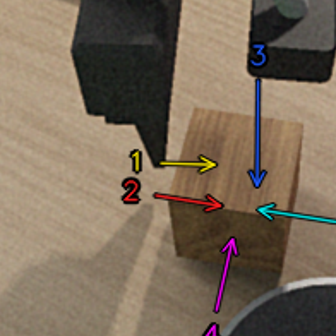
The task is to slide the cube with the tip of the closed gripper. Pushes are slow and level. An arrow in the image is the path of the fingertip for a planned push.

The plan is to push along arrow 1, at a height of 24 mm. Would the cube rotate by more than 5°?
Yes.
